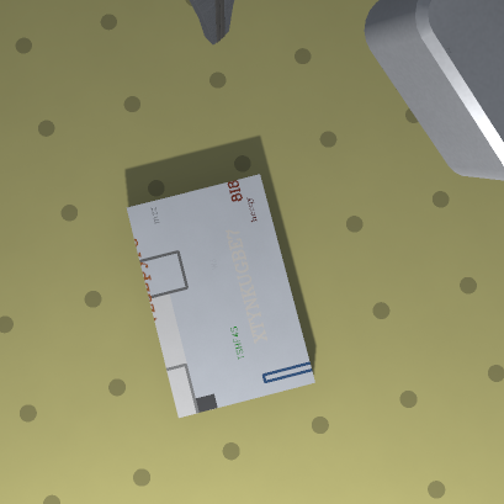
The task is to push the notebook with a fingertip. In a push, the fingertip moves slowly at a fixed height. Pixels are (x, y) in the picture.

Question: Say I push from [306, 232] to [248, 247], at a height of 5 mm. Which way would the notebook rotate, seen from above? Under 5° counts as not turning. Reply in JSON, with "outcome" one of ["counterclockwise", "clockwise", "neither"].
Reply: {"outcome": "counterclockwise"}
